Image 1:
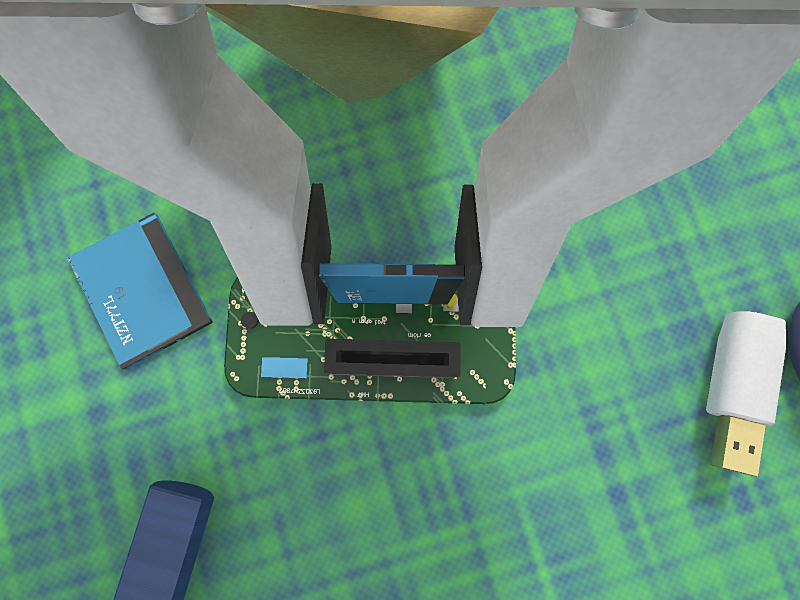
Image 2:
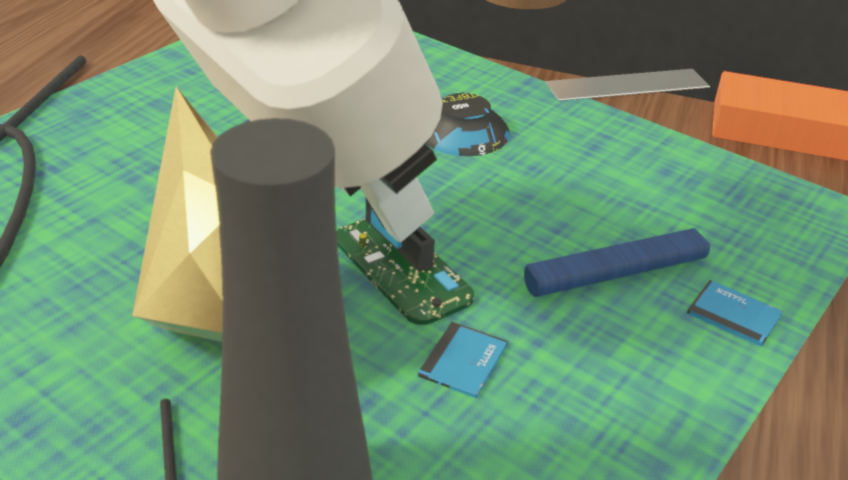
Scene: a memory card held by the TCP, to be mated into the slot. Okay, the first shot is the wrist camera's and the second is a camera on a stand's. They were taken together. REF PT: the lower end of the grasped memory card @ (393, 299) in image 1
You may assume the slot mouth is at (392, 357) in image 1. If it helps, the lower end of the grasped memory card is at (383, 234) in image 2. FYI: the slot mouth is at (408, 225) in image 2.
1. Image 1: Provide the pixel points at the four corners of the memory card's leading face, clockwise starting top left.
(338, 294), (447, 295), (447, 304), (338, 303)
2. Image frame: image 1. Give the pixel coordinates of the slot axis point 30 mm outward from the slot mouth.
(391, 348)
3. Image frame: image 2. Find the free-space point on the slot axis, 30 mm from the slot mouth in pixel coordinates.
(410, 165)
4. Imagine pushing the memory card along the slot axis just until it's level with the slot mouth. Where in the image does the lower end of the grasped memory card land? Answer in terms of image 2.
(383, 235)
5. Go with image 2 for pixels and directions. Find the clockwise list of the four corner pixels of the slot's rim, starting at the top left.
(390, 211), (395, 209), (427, 239), (421, 241)
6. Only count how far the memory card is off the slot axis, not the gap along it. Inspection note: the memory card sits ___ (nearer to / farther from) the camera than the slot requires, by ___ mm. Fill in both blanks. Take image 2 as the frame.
Nearer to, 7.3 mm
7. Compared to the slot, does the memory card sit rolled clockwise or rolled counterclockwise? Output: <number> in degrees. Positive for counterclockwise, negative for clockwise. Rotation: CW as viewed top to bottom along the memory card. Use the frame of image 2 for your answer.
1
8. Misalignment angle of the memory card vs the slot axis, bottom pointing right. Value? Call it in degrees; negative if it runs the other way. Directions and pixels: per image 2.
0
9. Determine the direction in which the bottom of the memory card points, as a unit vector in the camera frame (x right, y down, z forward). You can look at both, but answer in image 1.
[-0.01, 0.15, 0.99]
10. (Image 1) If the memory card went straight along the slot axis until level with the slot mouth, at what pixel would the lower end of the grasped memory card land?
(393, 299)
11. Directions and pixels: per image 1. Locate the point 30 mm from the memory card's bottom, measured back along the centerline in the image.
(392, 272)
